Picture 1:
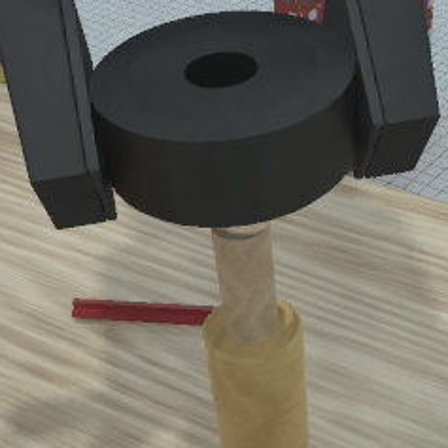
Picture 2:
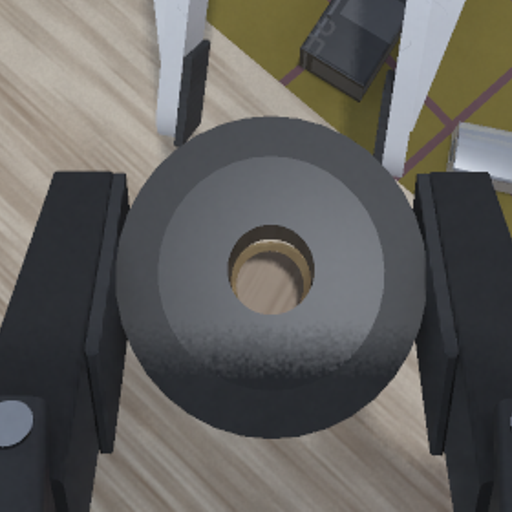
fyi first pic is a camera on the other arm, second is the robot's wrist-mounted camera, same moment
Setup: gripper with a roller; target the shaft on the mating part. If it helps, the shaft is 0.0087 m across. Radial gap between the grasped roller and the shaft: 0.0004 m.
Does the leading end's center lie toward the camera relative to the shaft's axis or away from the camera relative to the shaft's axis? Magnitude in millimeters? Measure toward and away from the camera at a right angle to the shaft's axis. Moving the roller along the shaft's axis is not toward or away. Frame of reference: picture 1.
0 mm
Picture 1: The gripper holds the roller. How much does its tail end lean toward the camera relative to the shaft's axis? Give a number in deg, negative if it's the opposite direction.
0
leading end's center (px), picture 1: (231, 156)
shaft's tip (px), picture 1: (239, 221)
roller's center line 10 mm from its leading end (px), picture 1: (223, 89)
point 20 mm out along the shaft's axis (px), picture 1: (225, 95)
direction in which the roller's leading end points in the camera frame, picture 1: [0.08, 0.70, 0.71]
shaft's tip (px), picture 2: (270, 285)
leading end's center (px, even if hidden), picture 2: (271, 279)
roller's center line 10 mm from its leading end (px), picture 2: (271, 271)
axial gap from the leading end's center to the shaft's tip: 11 mm
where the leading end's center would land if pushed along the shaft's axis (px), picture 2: (271, 287)
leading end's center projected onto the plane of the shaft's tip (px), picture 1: (238, 220)
